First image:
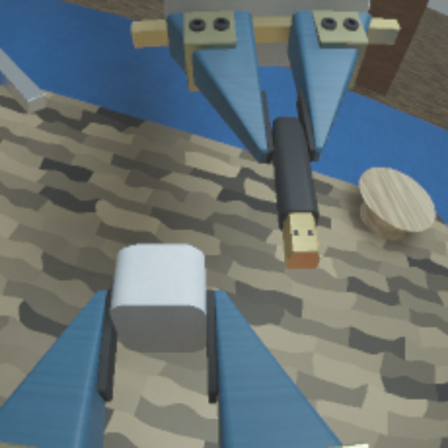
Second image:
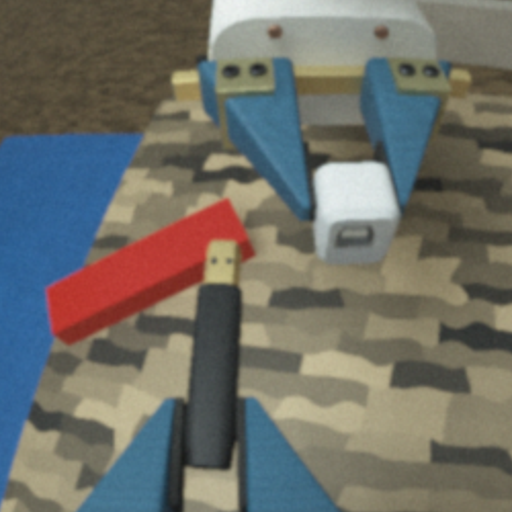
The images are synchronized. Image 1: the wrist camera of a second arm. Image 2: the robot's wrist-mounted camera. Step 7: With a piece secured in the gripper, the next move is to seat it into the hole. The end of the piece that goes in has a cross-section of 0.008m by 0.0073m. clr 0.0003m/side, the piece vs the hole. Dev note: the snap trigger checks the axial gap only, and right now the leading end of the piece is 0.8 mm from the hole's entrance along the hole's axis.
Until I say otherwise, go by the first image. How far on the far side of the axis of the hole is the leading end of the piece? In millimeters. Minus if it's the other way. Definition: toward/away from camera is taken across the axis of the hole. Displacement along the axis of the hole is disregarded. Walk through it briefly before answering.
The first image: leading end at [303, 260], hole at [167, 263]
The second image: leading end at [224, 248], hole at [355, 236]
Let g be the gap along the axis, d the offset away from the first image's camera, and s the offset to the right in the first image
s ≈ 31.6 mm
In the first image it looks 1.5 mm out along the axis: 0.82 g - 0.56 d + 0.11 s = 1.5
In the second image it looks -2.6 mm out along the axis: 0.83 g + 0.53 d - 0.18 s = -2.6
Solving: g = 0.8 mm, d = 4.6 mm
Final answer: 4.6
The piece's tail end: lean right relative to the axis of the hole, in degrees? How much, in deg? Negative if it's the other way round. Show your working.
Leading end at [303, 260]
50 mm back along its center line: [286, 130]
If it were straight, that would be at [276, 129]
The difference has a component of 10.0 px right
At about 3.14 px/mm, that's 10.0 / 3.14 = 3.2 mm
Its tail end leans asin(3.2 / 50) = 4° that way, so its leading end points left
Final answer: 4
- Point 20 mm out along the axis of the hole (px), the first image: [170, 199]
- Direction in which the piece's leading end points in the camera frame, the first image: [-0.03, 0.69, -0.73]
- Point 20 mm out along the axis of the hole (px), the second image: [367, 310]
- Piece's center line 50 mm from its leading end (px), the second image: [209, 459]
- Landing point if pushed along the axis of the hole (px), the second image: [224, 246]
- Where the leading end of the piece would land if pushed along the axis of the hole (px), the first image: [304, 263]
